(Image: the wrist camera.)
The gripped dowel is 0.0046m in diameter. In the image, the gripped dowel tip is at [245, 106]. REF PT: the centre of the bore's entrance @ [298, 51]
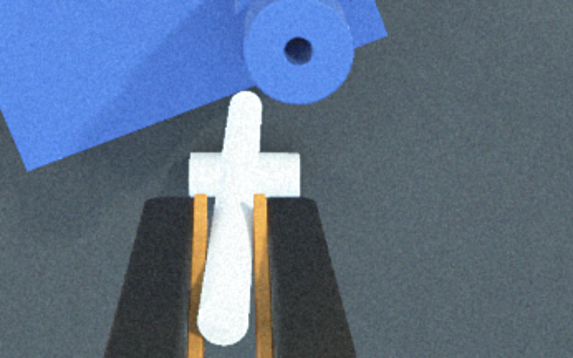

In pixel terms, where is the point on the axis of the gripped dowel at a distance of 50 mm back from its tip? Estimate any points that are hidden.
[228, 271]
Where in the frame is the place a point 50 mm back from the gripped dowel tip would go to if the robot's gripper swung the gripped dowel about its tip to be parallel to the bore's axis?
[242, 273]
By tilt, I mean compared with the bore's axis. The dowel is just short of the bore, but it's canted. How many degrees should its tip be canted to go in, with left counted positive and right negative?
+2°
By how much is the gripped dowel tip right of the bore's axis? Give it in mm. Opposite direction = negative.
-8.9
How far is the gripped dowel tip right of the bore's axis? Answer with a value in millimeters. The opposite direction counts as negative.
-8.9
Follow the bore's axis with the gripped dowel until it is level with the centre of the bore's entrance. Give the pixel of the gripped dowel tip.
[246, 50]
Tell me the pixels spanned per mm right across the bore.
5.8
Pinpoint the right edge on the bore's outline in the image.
[313, 50]
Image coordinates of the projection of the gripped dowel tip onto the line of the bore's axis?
[307, 109]
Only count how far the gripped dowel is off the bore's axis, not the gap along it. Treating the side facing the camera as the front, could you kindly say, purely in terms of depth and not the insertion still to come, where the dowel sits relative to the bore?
In front of it
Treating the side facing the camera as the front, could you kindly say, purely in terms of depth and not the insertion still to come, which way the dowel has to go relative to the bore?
Toward the back
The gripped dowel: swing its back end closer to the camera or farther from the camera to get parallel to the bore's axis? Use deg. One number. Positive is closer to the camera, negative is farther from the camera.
0
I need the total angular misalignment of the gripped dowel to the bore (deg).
2°
